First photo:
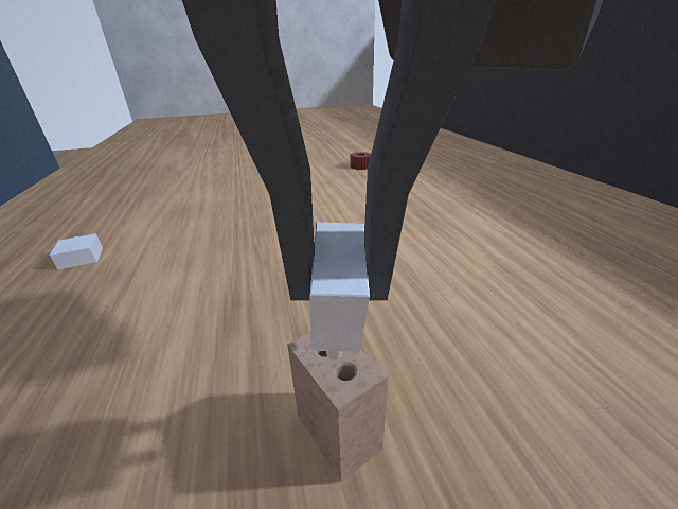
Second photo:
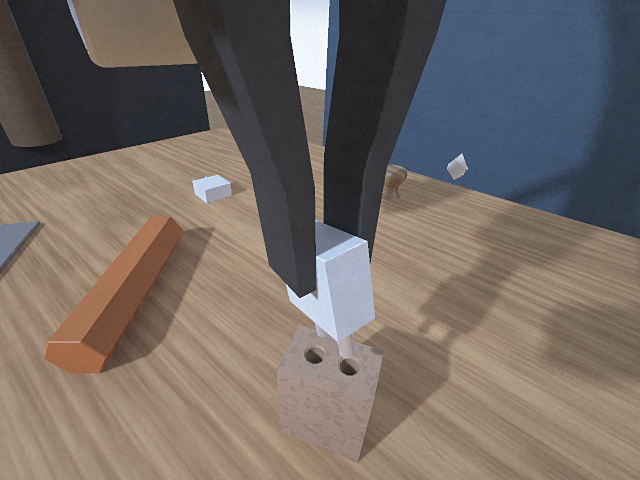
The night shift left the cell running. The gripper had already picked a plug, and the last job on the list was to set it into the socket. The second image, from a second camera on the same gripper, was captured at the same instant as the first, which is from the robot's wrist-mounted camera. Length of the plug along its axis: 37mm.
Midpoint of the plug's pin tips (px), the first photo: (334, 336)
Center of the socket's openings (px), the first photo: (334, 359)
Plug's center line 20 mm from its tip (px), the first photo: (337, 297)
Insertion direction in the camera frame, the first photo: [0.03, 0.86, 0.52]
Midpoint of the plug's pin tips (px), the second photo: (335, 341)
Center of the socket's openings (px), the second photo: (332, 359)
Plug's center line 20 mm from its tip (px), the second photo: (326, 289)
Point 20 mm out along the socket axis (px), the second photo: (336, 318)
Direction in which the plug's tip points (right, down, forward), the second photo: [0.15, 0.89, 0.43]
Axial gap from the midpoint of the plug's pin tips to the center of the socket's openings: 10 mm
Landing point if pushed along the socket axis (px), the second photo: (333, 361)
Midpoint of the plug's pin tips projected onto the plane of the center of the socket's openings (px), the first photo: (335, 357)
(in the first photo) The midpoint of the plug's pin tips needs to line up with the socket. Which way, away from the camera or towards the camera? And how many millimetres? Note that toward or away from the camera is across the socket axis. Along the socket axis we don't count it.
1 mm towards
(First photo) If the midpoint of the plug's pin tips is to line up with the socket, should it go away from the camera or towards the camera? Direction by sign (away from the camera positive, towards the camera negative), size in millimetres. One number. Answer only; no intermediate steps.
-1
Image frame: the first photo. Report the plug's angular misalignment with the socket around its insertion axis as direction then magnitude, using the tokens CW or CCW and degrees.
CW 35
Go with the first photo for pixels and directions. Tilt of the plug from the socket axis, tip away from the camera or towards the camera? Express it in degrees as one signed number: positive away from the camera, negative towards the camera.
14
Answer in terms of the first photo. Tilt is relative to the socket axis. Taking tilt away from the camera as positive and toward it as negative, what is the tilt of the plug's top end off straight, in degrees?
-14°
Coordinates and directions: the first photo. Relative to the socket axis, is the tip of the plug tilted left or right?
Left
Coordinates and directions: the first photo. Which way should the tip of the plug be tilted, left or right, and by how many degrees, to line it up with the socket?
Right, 4 degrees
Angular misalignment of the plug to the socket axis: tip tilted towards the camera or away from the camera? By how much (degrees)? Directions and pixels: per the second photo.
7° towards
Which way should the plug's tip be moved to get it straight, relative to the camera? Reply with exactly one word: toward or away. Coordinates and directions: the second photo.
away
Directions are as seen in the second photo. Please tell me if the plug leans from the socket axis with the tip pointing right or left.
Right
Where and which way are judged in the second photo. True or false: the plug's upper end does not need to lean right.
false
